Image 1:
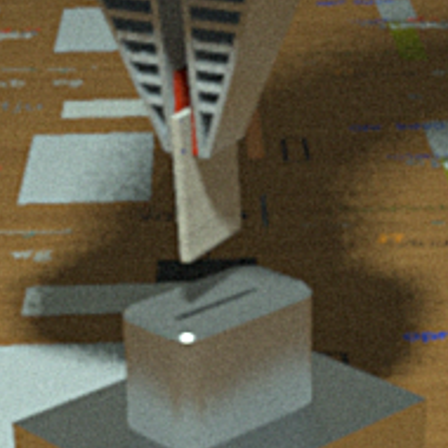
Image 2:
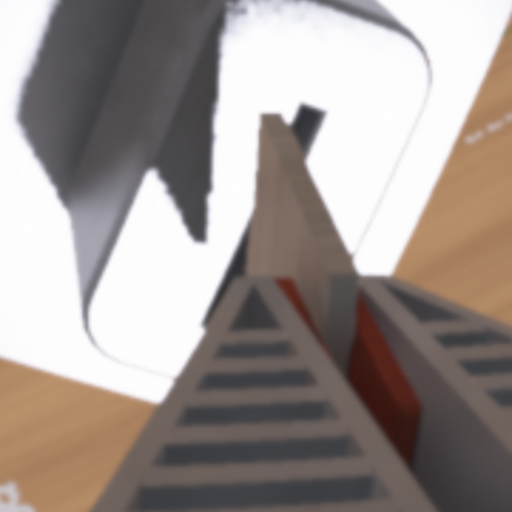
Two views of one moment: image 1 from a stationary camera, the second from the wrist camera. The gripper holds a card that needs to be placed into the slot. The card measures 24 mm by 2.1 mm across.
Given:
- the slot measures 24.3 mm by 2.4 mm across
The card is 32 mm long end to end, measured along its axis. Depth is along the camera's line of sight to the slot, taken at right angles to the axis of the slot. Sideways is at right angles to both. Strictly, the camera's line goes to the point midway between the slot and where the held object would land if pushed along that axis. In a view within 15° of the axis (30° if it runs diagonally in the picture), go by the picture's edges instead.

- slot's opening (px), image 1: (216, 302)
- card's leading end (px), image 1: (212, 244)
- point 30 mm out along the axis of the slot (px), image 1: (213, 173)
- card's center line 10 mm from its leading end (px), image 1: (209, 201)
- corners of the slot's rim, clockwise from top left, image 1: (172, 316), (252, 286), (260, 288), (179, 319)
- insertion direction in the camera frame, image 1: [0.02, 0.88, 0.48]
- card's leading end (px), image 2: (260, 241)
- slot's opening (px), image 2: (262, 222)
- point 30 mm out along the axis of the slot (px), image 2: (334, 381)
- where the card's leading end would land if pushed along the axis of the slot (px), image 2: (236, 188)
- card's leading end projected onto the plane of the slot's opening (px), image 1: (213, 294)

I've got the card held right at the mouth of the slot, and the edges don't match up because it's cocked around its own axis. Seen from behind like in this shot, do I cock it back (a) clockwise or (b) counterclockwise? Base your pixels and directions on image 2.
a

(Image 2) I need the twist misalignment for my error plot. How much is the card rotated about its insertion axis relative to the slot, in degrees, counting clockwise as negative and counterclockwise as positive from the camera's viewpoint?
19.4°

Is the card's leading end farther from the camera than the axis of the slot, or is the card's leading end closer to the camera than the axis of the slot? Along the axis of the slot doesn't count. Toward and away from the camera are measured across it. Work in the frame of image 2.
closer

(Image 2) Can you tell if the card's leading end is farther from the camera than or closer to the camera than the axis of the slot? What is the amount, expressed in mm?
4.4 mm closer

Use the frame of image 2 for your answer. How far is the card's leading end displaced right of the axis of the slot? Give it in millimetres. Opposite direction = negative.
-0.9

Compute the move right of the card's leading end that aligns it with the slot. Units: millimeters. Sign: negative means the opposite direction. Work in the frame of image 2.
0.9

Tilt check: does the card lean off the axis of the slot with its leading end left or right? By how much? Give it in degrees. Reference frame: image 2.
2.1 deg right

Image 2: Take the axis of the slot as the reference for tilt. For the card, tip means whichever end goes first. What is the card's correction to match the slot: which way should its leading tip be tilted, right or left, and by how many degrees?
Left, 2.1 degrees

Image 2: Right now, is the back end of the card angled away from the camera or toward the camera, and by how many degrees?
Toward the camera, 2.1 degrees

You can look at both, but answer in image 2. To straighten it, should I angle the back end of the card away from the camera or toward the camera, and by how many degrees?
Away from the camera, 2.1 degrees
